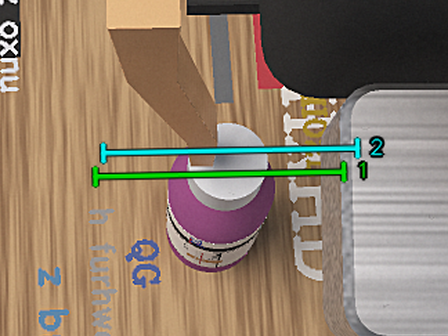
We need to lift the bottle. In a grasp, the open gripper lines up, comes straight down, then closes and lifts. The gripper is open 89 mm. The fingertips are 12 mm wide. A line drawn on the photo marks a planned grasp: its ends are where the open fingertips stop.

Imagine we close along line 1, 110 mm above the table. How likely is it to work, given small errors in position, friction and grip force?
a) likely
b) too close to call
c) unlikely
a
